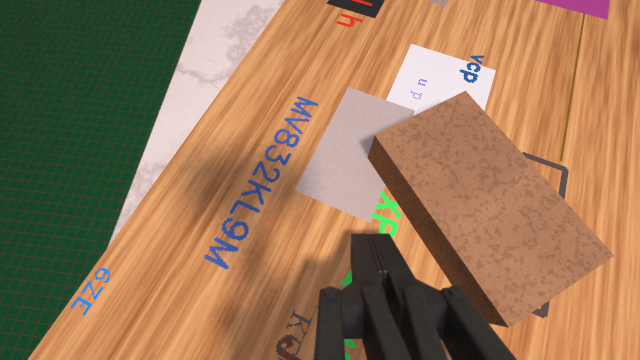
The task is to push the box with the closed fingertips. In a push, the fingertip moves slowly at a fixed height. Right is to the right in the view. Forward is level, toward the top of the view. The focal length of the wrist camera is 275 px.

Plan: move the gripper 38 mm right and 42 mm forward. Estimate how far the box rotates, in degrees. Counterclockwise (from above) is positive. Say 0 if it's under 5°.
-26
